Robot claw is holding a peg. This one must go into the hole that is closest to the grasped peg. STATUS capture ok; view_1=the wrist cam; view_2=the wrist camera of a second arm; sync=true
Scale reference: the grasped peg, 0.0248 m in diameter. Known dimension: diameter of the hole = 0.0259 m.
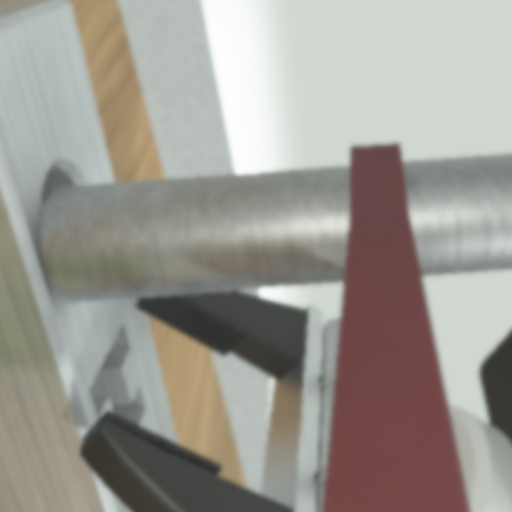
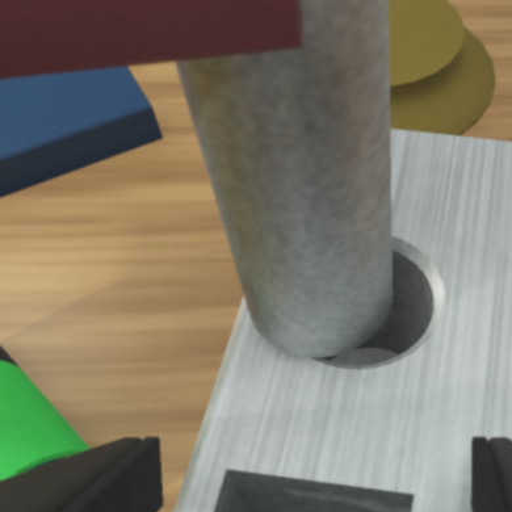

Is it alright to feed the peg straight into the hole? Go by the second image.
Not yet. Move the peg 6.7 mm to the right. Then slide it straight in.
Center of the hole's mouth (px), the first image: (71, 225)
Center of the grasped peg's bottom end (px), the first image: (68, 244)
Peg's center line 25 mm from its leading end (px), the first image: (185, 236)
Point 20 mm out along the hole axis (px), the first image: (161, 218)
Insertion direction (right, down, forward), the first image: [-1.00, 0.07, 0.00]
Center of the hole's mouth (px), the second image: (360, 295)
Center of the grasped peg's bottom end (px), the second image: (320, 295)
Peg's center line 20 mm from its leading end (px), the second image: (309, 217)
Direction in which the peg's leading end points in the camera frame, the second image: [-0.02, 0.56, 0.83]
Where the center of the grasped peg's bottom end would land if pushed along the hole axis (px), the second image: (321, 299)
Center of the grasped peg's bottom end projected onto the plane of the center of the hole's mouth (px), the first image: (63, 245)
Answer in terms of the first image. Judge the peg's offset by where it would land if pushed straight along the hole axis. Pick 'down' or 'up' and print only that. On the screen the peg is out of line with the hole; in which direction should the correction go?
up
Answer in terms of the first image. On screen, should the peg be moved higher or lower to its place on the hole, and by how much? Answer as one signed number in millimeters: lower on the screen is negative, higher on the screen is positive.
+4.2 mm
